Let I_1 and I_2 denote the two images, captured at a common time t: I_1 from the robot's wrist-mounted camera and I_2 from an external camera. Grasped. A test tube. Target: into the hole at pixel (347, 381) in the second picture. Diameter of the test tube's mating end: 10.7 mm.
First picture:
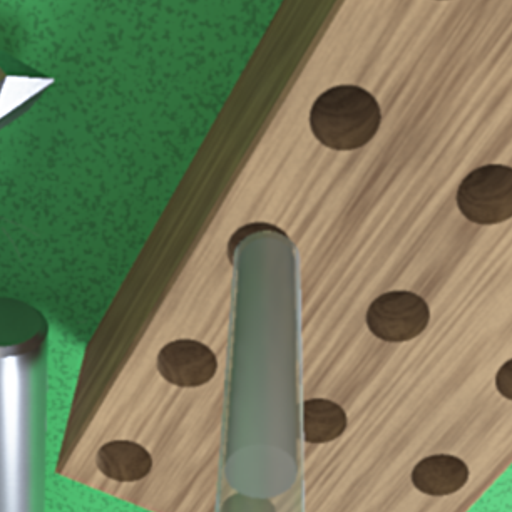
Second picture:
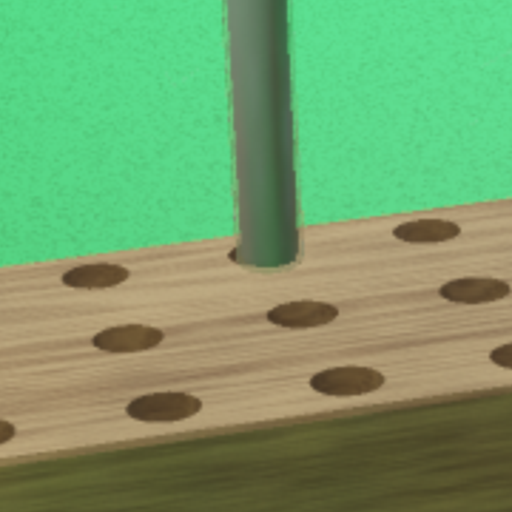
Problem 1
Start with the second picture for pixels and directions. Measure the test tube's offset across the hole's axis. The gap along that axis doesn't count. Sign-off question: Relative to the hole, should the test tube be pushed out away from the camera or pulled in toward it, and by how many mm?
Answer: Out away from the camera, 8 mm
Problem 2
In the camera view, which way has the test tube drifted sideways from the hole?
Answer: To the left
